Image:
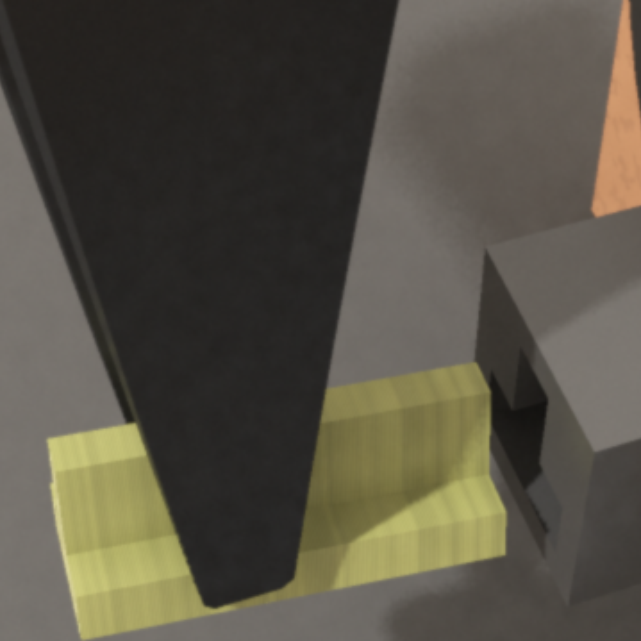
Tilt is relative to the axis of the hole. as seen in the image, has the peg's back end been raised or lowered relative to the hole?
it's been raised.

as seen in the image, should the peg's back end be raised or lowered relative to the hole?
it should be lowered.

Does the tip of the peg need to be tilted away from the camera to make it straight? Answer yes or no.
yes

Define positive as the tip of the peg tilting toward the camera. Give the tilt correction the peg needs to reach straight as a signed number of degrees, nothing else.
-2
